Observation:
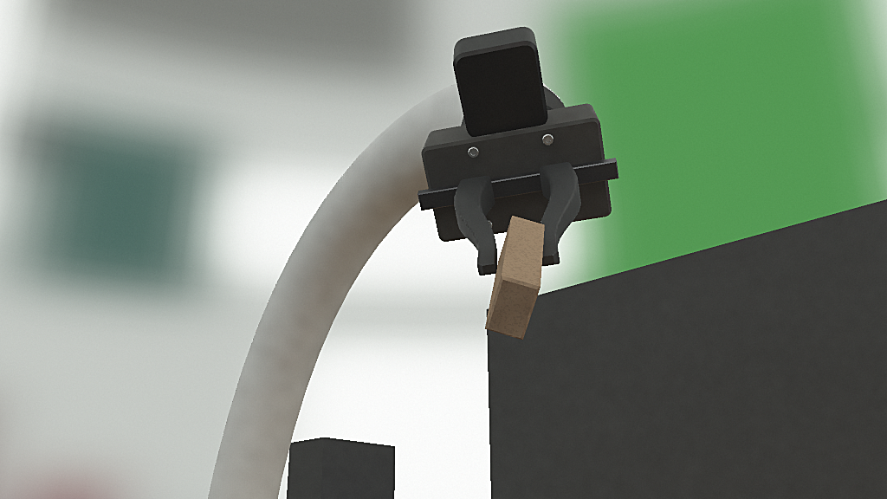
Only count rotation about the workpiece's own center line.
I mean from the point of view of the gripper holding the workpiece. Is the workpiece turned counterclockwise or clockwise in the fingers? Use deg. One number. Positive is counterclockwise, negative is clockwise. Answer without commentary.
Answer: +25
